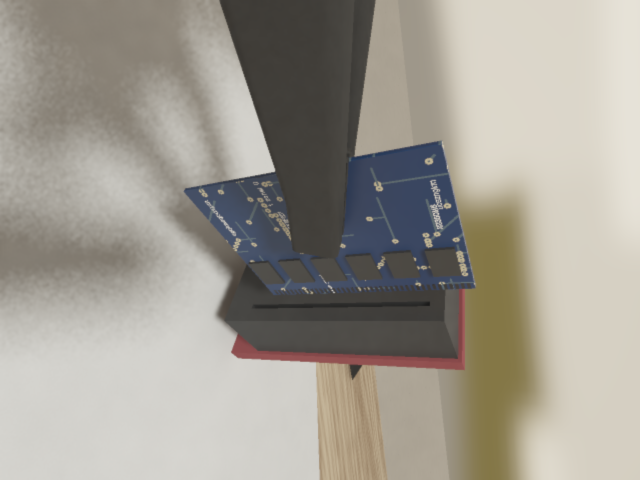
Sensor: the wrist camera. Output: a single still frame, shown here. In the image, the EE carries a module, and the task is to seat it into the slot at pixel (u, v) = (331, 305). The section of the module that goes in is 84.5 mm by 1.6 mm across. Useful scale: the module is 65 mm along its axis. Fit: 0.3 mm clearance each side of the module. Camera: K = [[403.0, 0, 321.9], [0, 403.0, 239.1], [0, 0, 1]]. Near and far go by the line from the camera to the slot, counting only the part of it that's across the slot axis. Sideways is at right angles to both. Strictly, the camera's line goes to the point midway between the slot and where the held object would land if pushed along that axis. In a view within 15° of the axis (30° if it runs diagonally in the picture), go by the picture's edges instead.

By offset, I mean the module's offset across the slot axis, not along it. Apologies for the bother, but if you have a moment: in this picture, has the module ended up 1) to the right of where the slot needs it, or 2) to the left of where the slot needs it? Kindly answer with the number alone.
1
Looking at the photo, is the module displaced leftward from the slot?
No
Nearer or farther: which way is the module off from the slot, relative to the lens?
Nearer
